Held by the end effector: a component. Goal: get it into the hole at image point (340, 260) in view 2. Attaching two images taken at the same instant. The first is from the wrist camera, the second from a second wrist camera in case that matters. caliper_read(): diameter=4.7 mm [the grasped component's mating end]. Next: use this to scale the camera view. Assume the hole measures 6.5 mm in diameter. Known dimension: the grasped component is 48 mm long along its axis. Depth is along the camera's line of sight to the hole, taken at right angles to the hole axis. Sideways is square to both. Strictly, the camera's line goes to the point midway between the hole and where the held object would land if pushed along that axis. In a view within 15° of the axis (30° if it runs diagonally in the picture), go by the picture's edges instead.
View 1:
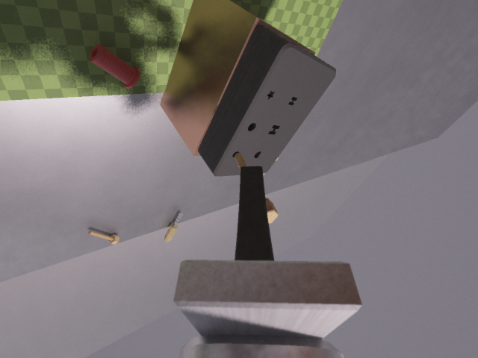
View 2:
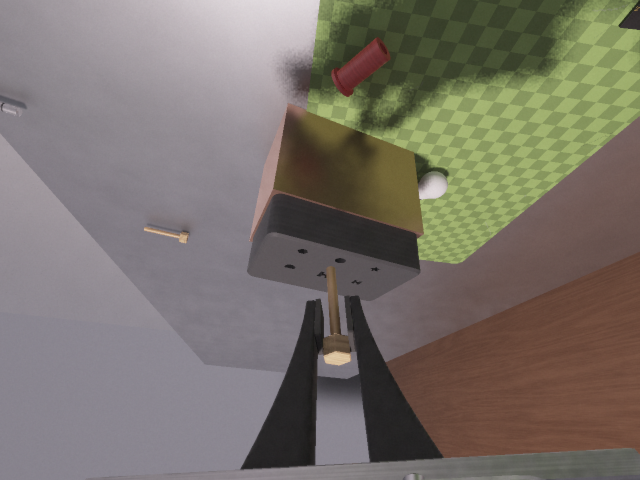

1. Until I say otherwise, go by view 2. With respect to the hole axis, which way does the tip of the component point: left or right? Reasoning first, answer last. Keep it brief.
Tip at (330, 269)
30 mm back along its center line: (334, 320)
If it were straight, that would be at (327, 327)
The difference has a component of 6.6 px right
At about 2.2 px/mm, that's 6.6 / 2.2 = 3.0 mm
Its rear end leans asin(3.0 / 30) = 6° that way, so its tip points left
Final answer: Left
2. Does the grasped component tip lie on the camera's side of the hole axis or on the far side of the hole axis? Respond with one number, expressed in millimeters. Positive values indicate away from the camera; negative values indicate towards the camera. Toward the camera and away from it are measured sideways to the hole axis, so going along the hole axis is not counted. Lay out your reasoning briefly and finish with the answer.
View 2: tip at (330, 269), hole at (340, 260)
View 1: tip at (238, 155), hole at (251, 127)
Let g be the gap along the axis, d the offset away from view 2's camera, and s the offset to the right in view 2
s ≈ -5.1 mm
In view 2 it looks 4.5 mm out along the axis: 0.89 g + 0.45 d + 0.01 s = 4.5
In view 1 it looks -18.0 mm across the axis (right is positive): 0.76 d + 0.65 s = -18.0
Solving: g = 14.9 mm, d = -19.3 mm
Final answer: -19.3
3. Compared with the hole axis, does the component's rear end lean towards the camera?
Yes
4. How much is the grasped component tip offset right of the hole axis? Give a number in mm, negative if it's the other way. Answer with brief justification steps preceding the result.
Tip at (330, 269), hole at (340, 260)
Gap along the axis ≈ 14.8 mm
Pushed straight in, it lands at (331, 244)
Its miss has a component of 9.0 px left
Scale that way ≈ 1.78 px/mm
Offset = 9.0 / 1.78 = 5.1 mm
Final answer: -5.1
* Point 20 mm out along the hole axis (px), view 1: (269, 146)
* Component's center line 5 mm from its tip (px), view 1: (240, 161)
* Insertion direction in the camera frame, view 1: [-0.51, -0.70, 0.50]
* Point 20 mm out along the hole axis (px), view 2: (339, 292)
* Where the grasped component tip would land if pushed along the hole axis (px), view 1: (226, 141)
